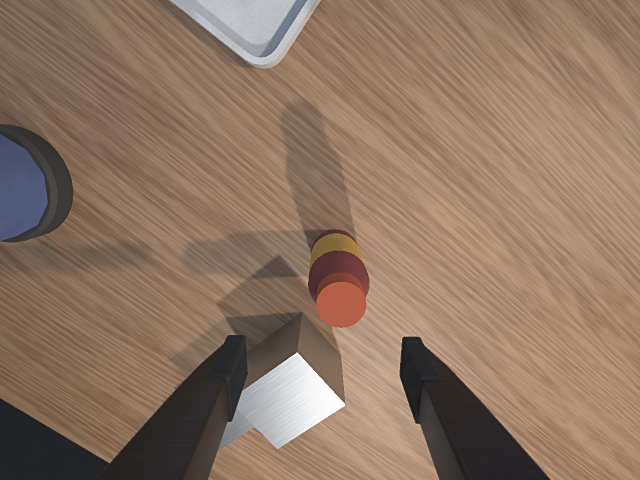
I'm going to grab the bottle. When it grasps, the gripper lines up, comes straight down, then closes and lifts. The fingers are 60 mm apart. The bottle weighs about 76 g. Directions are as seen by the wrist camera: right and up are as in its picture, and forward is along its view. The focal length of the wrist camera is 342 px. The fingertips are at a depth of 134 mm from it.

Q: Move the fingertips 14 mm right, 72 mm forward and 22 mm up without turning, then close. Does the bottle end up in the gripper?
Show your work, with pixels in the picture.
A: Open fingertips: (295, 278) and (394, 279)
Their height above the table: 83 mm
Way in: clear.
The fingers overlap it by 18 mm from their tips.
Width at the pads: 28 mm
Once gripped, the pads press on it about 5° from head-on.
Weight: about 76 g
Center of mass: (337, 270), 8 mm horizontally from the middle of where it's gripped
The pads can hold that.
Answer: Yes.

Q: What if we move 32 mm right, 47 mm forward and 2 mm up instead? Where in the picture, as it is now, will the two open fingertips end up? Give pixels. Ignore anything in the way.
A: (326, 320) and (439, 321)

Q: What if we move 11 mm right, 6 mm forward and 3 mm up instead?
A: (276, 344) and (423, 345)

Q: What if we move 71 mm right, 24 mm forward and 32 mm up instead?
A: (412, 267) and (542, 268)

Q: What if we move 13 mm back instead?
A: (239, 367) and (409, 369)

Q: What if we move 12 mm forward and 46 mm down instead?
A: (253, 452) and (393, 454)

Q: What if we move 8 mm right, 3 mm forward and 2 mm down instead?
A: (267, 356) and (417, 358)

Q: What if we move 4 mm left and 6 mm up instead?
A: (237, 339) and (390, 341)

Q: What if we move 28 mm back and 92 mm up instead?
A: (227, 88) and (421, 89)
